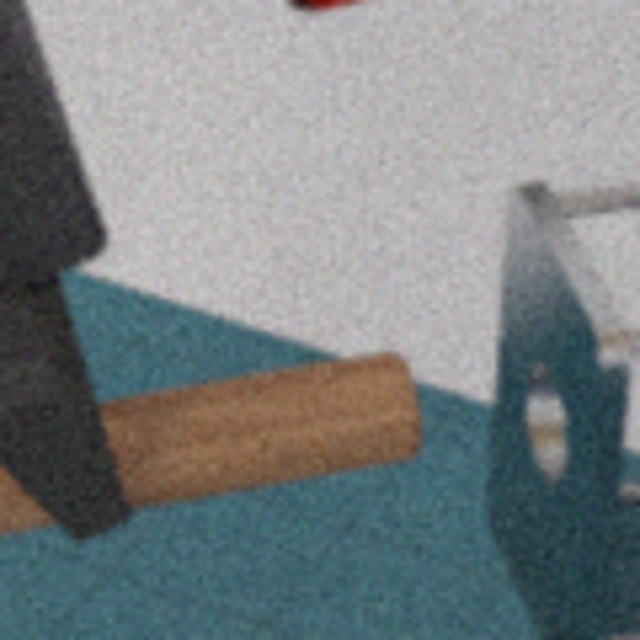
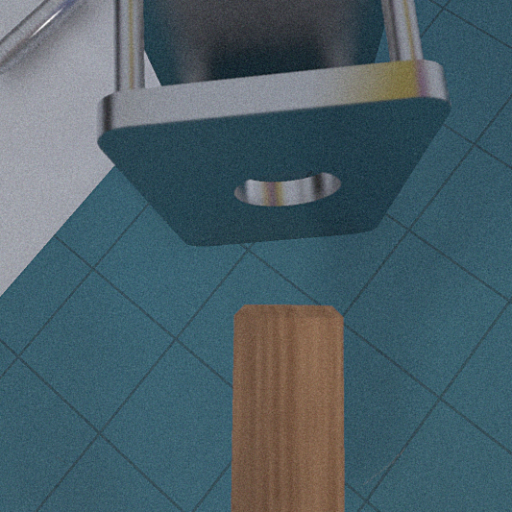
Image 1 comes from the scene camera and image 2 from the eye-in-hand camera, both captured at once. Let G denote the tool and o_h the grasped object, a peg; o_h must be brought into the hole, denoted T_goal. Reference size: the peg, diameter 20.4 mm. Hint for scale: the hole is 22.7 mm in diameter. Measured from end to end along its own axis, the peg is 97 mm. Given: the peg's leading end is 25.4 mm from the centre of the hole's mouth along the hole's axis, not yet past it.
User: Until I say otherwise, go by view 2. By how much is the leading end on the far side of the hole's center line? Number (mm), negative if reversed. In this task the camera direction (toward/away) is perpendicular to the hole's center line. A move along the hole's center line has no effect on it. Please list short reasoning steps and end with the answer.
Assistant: View 2: leading end at (288, 305), hole at (287, 190)
View 1: leading end at (413, 402), hole at (545, 423)
Let g be the gap along the axis, d the offset away from view 2's camera, and s the offset to the right in view 2
s ≈ -1.8 mm
In view 2 it looks 21.6 mm out along the axis: 0.95 g + 0.32 d = 21.6
In view 1 it looks -7.2 mm across the axis (down is positive): 0.79 d + 0.61 s = -7.2
Solving: g = 25.3 mm, d = -7.7 mm
Answer: -7.7
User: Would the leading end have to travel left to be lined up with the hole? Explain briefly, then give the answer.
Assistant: Leading end at (288, 305), hole at (287, 190)
Gap along the axis ≈ 25.4 mm
Pushed straight in, it lands at (277, 178)
Its miss has a component of 8.9 px left
Scale that way ≈ 4.84 px/mm
Offset = 8.9 / 4.84 = 1.8 mm
Answer: No
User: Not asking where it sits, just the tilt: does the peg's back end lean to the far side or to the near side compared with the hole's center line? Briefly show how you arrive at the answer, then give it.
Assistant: If it were straight, the peg would be seen about 84° from end-on
It's seen about 91° from end-on
Its back end leans 91 - 84 = 7° to the far side, so its leading end points to the near side
Answer: Far side
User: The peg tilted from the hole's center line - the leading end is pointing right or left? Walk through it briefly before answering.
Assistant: Leading end at (288, 305)
30 mm back along its center line: (287, 470)
If it were straight, that would be at (302, 475)
The difference has a component of 15.2 px left
At about 5.59 px/mm, that's 15.2 / 5.59 = 2.7 mm
Its back end leans asin(2.7 / 30) = 5° that way, so its leading end points right
Answer: Right
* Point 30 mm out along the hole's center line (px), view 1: (390, 446)
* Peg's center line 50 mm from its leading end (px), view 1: (140, 452)
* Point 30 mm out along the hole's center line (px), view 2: (299, 331)
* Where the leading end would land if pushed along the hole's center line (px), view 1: (545, 383)
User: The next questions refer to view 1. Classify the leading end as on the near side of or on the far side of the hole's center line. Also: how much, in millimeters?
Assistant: Near side, 3.3 mm
